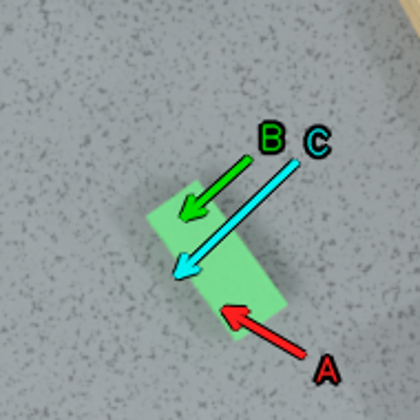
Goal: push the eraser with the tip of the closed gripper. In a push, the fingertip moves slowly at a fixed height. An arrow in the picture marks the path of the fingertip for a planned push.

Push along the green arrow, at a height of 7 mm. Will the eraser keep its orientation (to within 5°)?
No.
